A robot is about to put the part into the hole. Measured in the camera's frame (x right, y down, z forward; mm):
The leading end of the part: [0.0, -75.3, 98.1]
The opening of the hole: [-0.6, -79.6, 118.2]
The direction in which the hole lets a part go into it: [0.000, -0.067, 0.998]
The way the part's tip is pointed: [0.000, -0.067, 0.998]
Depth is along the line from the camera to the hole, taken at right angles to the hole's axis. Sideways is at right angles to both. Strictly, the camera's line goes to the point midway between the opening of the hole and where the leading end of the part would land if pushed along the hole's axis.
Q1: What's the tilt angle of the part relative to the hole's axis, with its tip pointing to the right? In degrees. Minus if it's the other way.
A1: 0
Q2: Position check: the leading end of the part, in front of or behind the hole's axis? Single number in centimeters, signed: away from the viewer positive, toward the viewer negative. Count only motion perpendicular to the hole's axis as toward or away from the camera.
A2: -0.30
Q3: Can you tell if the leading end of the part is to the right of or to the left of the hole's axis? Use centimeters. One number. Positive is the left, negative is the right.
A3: -0.06
